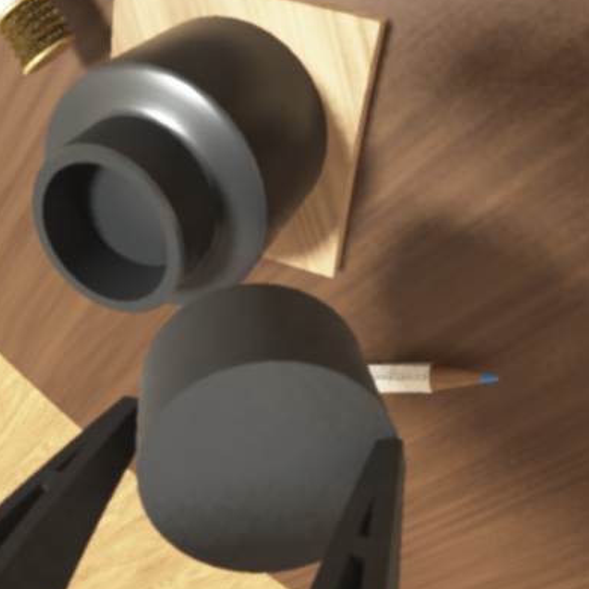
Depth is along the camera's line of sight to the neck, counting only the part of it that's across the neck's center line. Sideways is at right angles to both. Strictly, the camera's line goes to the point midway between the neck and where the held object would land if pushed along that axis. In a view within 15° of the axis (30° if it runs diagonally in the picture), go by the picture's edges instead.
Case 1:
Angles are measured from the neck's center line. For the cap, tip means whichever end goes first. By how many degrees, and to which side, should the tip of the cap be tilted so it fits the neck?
16° to the right

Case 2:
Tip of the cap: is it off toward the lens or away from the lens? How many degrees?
Away from the lens, 25°

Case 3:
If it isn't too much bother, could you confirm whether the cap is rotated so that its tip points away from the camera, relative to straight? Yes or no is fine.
Yes

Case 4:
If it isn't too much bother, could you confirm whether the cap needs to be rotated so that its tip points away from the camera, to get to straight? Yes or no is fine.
No

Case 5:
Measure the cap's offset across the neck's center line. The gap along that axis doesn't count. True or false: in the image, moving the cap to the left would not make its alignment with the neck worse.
True

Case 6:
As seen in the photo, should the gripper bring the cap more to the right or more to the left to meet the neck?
It should bring it more to the left.

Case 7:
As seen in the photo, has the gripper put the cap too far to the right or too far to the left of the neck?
It has put it too far to the right.
